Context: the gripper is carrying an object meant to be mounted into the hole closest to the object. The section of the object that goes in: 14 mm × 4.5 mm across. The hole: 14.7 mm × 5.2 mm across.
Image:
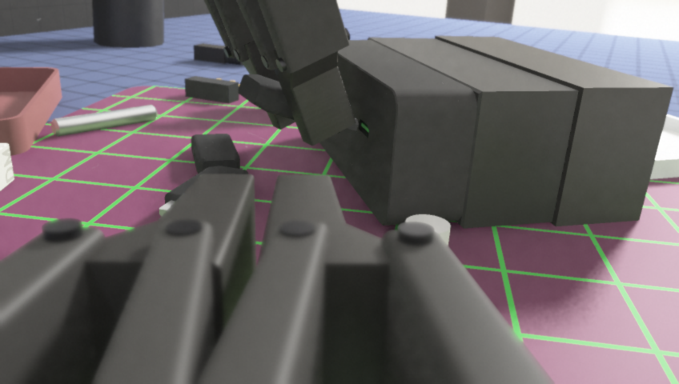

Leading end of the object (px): [349, 120]
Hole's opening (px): [363, 127]
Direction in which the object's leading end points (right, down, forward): [0.77, 0.17, 0.62]
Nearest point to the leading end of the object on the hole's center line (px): [348, 128]
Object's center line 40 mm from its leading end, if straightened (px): [254, 122]
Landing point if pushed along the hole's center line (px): [364, 120]
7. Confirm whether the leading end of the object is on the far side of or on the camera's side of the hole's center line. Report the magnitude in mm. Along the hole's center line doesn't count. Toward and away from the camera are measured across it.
Camera's side, 1.6 mm
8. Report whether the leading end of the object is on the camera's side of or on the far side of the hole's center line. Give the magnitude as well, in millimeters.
Camera's side, 1.6 mm
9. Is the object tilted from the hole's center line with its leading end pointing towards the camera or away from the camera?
Away
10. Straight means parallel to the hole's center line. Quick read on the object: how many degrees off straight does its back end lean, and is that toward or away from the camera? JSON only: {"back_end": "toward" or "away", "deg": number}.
{"back_end": "toward", "deg": 23}
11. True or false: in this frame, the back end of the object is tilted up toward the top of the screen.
True
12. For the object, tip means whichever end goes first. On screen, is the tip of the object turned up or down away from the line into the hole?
down
